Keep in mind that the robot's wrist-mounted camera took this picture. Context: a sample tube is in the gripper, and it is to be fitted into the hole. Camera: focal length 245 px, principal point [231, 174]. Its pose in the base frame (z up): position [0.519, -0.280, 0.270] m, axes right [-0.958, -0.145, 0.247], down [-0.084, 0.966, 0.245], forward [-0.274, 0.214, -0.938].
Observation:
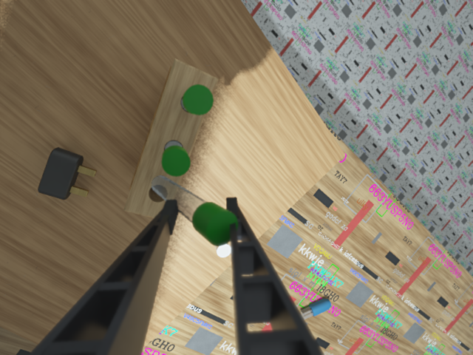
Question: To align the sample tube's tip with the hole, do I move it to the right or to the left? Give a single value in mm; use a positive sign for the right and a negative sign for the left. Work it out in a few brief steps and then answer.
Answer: Tip at [160, 184], hole at [158, 193]
Gap along the axis ≈ 7.0 mm
Pushed straight in, it lands at [160, 181]
Its miss has a component of 0.9 px to the right
Scale that way ≈ 1.51 px/mm
Offset = 0.9 / 1.51 = 0.6 mm
Final answer: -0.6
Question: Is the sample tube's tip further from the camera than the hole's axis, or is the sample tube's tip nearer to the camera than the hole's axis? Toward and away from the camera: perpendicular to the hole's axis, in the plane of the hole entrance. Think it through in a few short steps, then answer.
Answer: Tip at [160, 184], hole at [158, 193]
Gap along the axis ≈ 7.0 mm
Pushed straight in, it lands at [160, 181]
Its miss has a component of 12.7 px nearer to the camera
Scale that way ≈ 1.4 px/mm
Offset = 12.7 / 1.4 = 9.1 mm
Final answer: nearer
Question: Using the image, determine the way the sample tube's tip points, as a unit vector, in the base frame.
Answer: [0.31, 0.08, -0.95]
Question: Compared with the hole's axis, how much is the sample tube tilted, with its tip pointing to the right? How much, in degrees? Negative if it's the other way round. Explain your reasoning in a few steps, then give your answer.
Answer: Tip at [160, 184]
50 mm back along its center line: [190, 205]
If it were straight, that would be at [157, 214]
The difference has a component of 32.7 px to the right
At about 2.14 px/mm, that's 32.7 / 2.14 = 15.3 mm
Its rear end leans asin(15.3 / 50) = 18° that way, so its tip points to the left
Final answer: -18
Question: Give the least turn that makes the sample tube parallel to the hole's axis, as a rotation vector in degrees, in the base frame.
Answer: [-4, 18, 0]
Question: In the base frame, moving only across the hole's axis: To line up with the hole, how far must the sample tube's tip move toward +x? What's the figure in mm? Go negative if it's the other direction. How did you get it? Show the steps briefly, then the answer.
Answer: Move to the right ≈ -0.6 mm, along [-1.00, 0.01, 0.00]
Move further from the camera ≈ 9.1 mm, along [0.01, 1.00, 0.00]
x: -0.6 × -1.0 + 9.1 × 0.01 = 0.7 mm
Final answer: 0.7
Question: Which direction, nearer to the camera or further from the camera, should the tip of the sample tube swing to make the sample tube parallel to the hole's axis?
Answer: nearer
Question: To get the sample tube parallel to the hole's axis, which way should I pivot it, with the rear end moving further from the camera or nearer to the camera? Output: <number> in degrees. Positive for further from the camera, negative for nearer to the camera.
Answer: 5
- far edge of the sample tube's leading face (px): [159, 191]
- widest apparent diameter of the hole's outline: 19 px
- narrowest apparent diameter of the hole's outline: 17 px
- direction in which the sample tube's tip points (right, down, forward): [-0.54, -0.18, 0.82]
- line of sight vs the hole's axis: 18°
